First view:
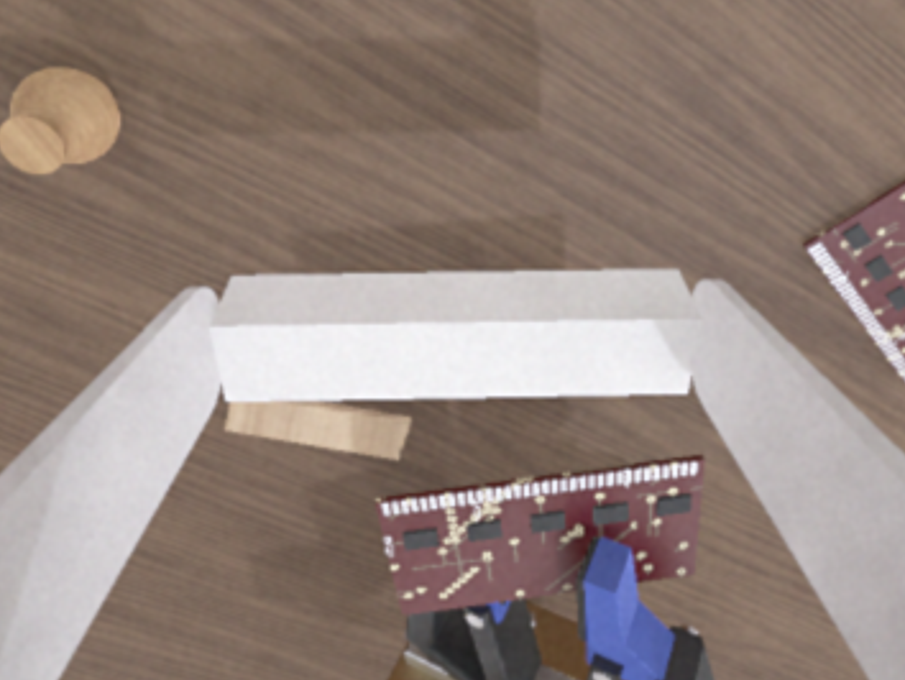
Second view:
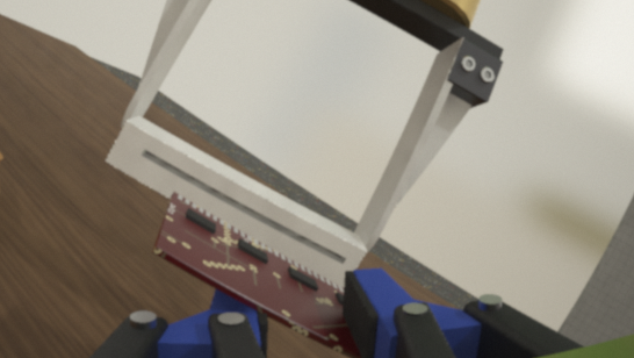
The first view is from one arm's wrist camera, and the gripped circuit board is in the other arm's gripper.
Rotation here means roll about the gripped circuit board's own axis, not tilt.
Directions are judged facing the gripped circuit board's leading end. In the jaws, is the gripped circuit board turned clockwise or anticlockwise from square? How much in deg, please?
32.0 deg anticlockwise
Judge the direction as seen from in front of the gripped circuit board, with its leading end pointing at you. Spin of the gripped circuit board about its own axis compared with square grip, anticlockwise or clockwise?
Anticlockwise
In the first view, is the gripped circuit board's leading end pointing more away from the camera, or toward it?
Toward
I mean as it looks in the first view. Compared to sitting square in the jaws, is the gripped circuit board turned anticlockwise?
Yes
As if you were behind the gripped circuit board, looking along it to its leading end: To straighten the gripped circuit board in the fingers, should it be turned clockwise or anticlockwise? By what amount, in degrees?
32.0 deg anticlockwise
